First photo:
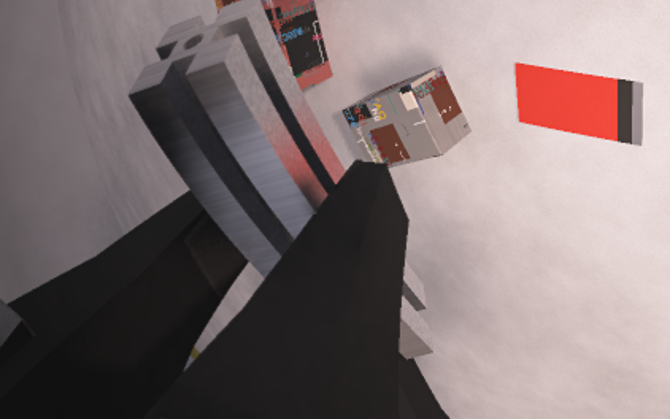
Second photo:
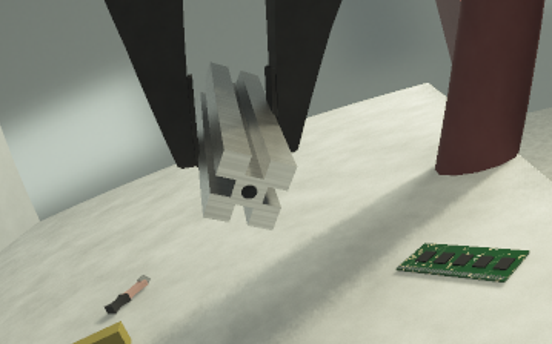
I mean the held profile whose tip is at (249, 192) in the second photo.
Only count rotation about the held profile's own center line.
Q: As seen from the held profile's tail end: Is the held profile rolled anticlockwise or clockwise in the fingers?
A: Anticlockwise

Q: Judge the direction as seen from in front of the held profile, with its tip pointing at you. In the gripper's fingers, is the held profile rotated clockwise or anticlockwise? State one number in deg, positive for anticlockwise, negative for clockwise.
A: -22.1
